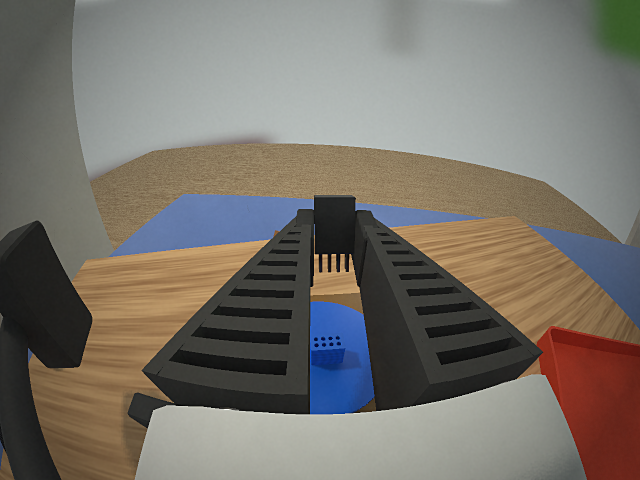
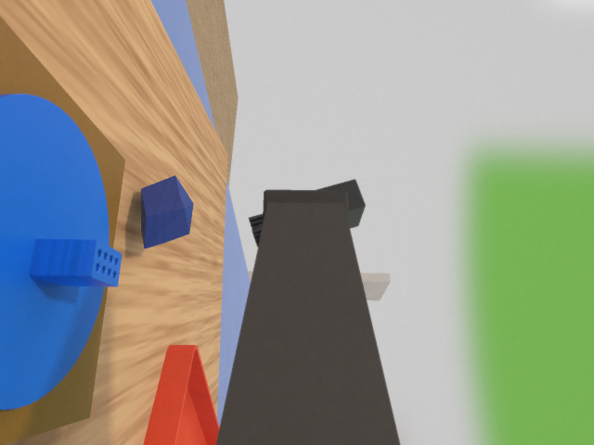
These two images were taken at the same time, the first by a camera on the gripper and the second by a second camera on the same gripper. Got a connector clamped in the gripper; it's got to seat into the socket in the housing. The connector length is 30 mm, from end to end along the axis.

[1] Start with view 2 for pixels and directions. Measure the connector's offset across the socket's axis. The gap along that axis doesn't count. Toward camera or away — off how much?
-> 4.0 mm away from the camera.

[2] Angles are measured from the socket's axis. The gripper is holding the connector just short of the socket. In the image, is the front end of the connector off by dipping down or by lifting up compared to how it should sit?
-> down

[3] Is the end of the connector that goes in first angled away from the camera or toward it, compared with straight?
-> toward

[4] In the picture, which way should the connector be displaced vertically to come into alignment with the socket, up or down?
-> Down
